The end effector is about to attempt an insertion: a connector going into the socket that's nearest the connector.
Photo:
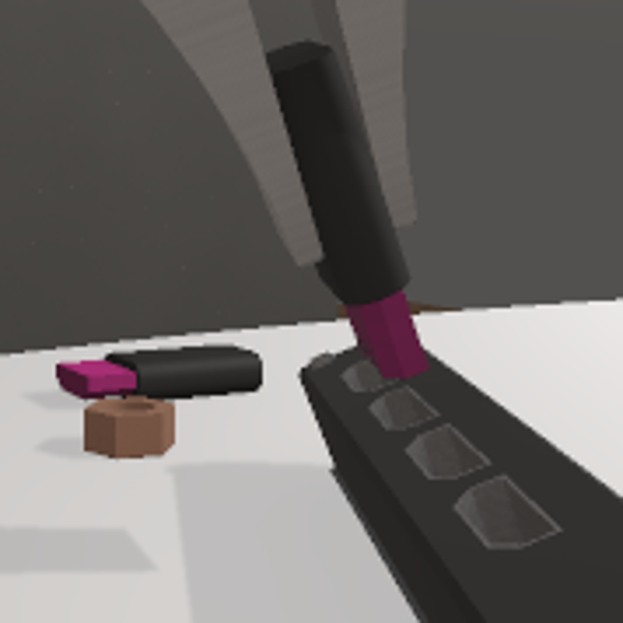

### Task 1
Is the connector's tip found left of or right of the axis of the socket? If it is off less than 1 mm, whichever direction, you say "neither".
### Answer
right
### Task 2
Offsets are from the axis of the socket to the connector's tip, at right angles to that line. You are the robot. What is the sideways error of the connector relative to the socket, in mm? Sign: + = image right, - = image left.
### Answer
+1.6 mm
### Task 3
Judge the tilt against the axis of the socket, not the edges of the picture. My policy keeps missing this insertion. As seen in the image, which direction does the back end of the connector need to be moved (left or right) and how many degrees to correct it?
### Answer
Left, 2 degrees
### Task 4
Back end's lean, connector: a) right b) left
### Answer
a
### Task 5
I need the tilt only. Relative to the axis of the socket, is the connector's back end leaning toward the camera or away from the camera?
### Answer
toward
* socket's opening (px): (400, 409)
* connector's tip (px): (390, 355)
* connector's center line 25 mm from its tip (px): (344, 221)
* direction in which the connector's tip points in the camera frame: [0.32, 0.82, 0.48]
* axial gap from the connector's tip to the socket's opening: 9.4 mm
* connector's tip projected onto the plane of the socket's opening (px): (409, 405)
